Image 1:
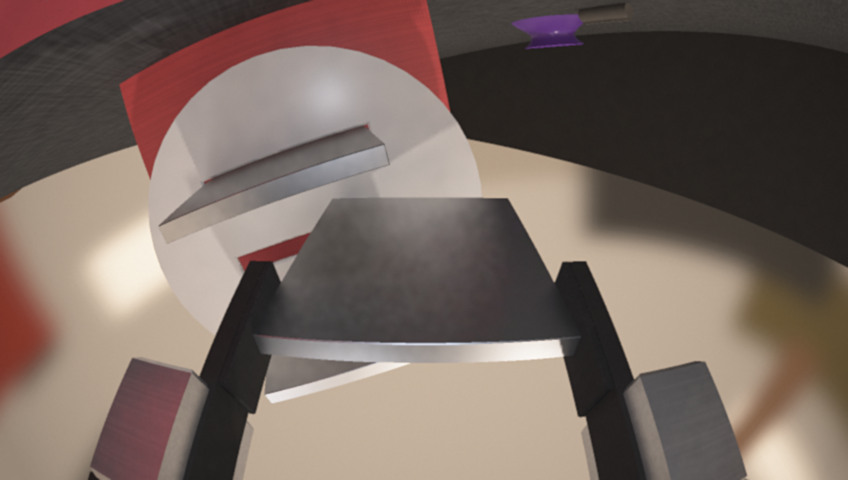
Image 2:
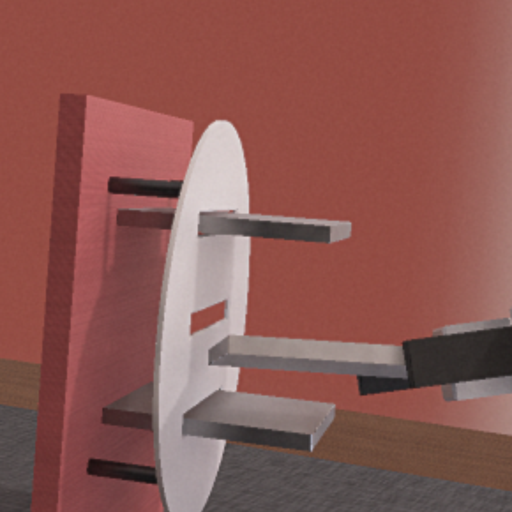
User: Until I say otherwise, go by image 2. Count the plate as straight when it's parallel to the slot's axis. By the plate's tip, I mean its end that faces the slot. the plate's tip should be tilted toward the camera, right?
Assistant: no
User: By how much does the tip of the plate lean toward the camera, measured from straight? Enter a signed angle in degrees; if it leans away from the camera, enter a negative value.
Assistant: 16°
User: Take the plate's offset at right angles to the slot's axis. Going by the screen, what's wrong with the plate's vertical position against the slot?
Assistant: It's low
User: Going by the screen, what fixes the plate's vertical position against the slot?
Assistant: Bring it higher
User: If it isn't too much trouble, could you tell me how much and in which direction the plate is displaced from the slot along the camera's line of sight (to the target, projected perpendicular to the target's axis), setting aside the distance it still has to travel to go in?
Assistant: 37 mm toward the camera
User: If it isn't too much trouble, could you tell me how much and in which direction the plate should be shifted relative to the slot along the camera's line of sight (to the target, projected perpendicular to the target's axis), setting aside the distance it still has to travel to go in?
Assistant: 37 mm away from the camera
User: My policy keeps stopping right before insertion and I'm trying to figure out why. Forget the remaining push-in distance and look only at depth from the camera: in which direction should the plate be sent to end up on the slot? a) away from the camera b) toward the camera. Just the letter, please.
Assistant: a
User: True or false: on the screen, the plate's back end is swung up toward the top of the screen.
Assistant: True
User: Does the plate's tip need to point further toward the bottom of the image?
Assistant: No
